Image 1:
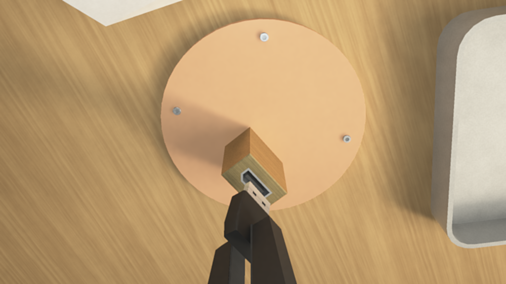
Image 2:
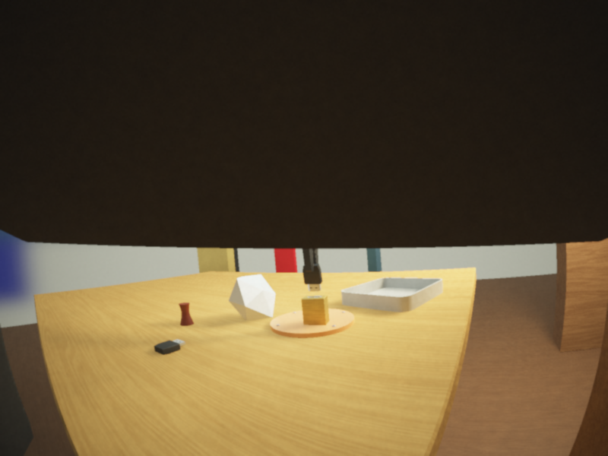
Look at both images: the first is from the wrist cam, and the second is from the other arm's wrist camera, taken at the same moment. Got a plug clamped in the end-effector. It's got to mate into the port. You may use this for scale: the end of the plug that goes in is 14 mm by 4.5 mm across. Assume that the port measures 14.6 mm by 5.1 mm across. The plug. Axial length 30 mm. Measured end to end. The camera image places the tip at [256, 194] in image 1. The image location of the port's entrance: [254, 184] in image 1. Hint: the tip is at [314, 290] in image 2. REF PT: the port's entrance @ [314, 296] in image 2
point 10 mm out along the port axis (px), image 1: [255, 196]
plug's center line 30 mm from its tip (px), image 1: [244, 247]
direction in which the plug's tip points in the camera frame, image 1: [0.15, -0.52, 0.84]
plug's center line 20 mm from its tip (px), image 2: [312, 273]
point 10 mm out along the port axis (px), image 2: [313, 288]
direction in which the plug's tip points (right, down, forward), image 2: [0.14, 0.98, 0.17]
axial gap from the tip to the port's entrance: 7.1 mm
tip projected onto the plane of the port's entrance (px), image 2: [315, 296]
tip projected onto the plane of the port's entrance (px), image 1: [256, 186]

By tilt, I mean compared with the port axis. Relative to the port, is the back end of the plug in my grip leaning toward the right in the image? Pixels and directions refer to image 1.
No

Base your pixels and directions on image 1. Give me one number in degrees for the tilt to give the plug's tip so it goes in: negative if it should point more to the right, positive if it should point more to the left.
+9°

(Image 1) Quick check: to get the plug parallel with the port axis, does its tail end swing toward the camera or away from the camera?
toward

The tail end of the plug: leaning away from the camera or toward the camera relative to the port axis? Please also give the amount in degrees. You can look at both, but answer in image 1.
away, 8 degrees

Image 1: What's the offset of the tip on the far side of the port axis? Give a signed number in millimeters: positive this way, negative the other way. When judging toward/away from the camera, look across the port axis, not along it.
0.6

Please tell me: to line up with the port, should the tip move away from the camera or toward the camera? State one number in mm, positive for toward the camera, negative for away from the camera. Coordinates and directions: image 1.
0.6

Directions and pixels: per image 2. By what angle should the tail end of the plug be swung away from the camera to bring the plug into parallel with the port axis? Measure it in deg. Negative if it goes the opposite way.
11

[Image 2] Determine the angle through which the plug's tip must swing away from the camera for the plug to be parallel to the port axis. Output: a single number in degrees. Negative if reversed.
-11
